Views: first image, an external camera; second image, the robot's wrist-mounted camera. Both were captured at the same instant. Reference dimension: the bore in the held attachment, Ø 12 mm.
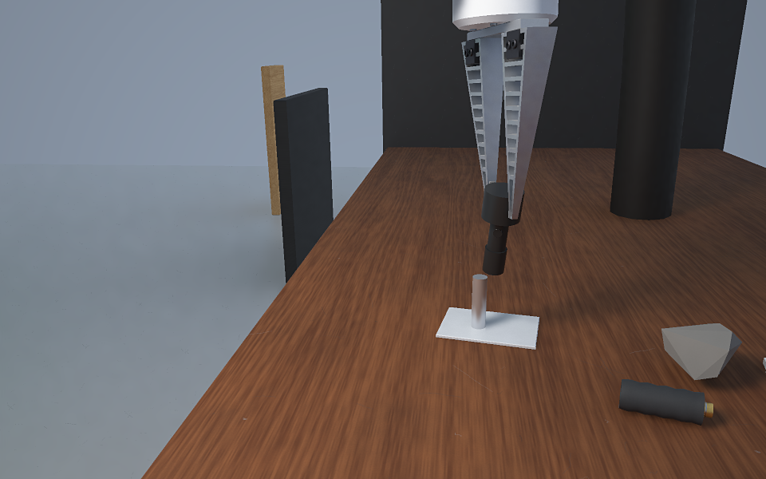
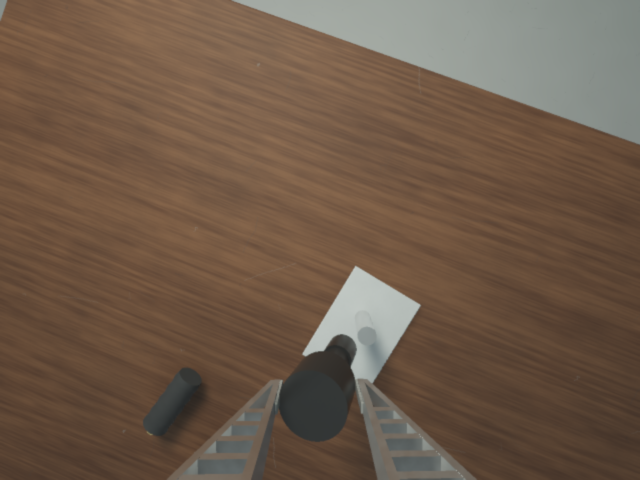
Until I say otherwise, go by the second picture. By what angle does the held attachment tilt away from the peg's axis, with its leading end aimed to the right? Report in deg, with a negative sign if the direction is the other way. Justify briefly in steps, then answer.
Leading end at [342, 348]
50 mm back along its center line: [322, 386]
If it were straight, that would be at [343, 387]
The difference has a component of 20.7 px to the left
At about 2.25 px/mm, that's 20.7 / 2.25 = 9.2 mm
Its rear end leans asin(9.2 / 50) = 11° that way, so its leading end points to the right
=> +11

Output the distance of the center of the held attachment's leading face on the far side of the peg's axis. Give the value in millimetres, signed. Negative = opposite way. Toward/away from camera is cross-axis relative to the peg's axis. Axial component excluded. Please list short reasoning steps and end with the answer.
The second picture: leading end at [342, 348], peg at [367, 336]
The first picture: leading end at [492, 270], peg at [480, 276]
Let g be the gap along the axis, d the offset away from the second picture's camera, and s the offset to the right in the second picture
s ≈ -15.3 mm
In the second picture it looks 3.6 mm out along the axis: 0.3 g + 0.95 d + 0.11 s = 3.6
In the first picture it looks 5.7 mm out along the axis: 0.93 g + 0.18 d + 0.31 s = 5.7
Solving: g = 10.8 mm, d = 2.1 mm
=> +2.1
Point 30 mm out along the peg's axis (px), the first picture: [481, 241]
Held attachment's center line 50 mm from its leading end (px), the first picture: [501, 211]
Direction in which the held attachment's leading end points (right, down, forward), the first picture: [-0.04, 0.88, 0.47]
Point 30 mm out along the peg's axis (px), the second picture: [371, 353]
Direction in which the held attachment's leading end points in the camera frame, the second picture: [0.24, -0.03, 0.97]
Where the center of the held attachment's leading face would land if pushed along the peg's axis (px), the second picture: [342, 342]
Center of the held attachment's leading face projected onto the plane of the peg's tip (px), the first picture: [492, 283]

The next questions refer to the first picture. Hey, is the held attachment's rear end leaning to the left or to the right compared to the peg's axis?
Right
